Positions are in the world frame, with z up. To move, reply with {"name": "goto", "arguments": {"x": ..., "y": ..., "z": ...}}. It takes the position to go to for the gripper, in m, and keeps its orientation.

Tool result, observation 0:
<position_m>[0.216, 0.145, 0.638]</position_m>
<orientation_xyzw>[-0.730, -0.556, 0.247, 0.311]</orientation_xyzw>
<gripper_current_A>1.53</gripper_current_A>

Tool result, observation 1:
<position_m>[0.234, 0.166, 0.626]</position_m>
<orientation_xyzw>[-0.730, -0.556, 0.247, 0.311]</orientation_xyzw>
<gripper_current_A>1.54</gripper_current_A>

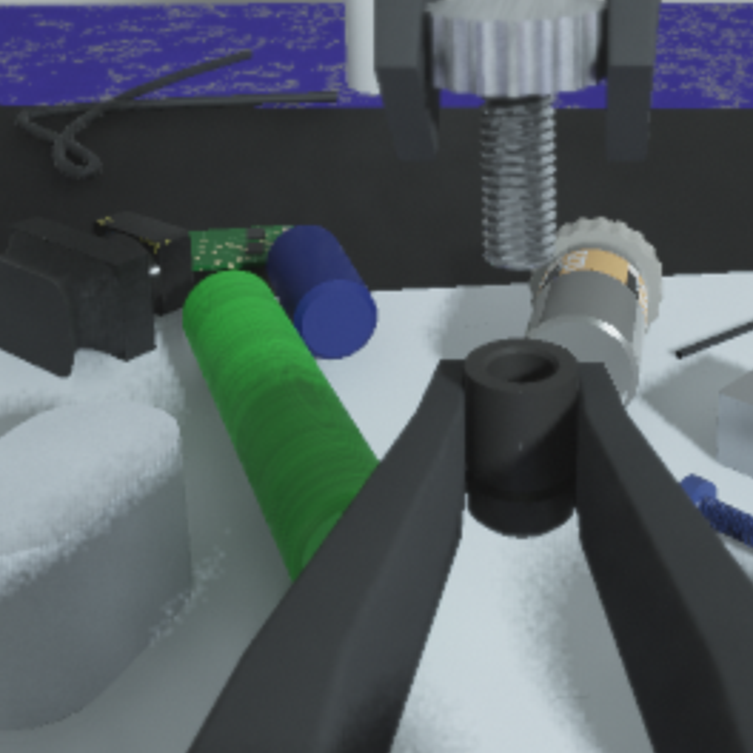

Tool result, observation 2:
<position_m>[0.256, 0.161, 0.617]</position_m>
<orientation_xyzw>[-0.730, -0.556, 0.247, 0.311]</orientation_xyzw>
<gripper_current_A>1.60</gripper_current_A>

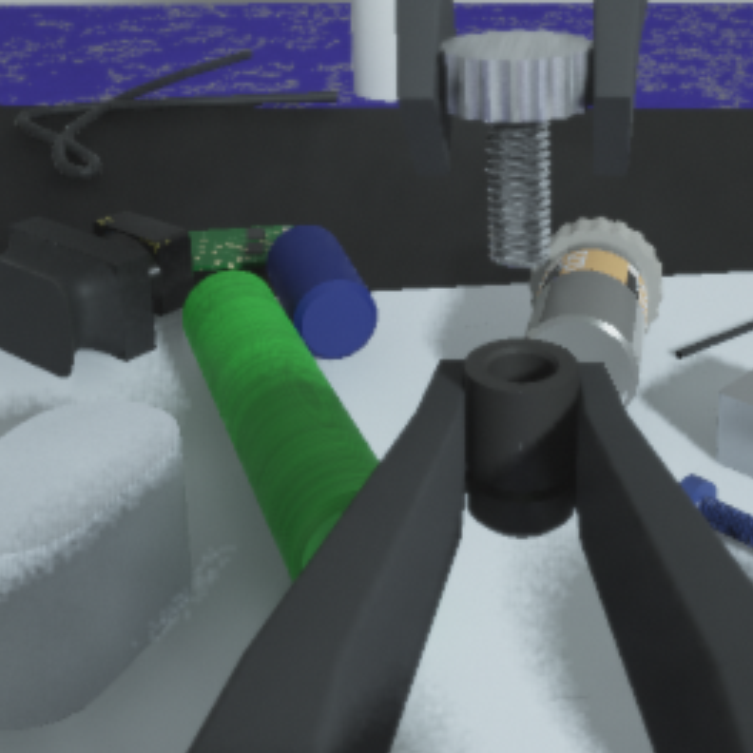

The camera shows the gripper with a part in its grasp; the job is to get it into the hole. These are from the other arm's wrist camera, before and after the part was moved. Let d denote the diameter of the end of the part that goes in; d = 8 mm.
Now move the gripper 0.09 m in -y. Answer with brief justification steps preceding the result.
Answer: Now at [0.256, 0.161, 0.617]
Move by [0.000, -0.090, 0.000]
x: 0.256 + 0.000 = 0.256
y: 0.161 - 0.090 = 0.071
z: 0.617 + 0.000 = 0.617
So: {"name": "goto", "arguments": {"x": 0.256, "y": 0.071, "z": 0.617}}
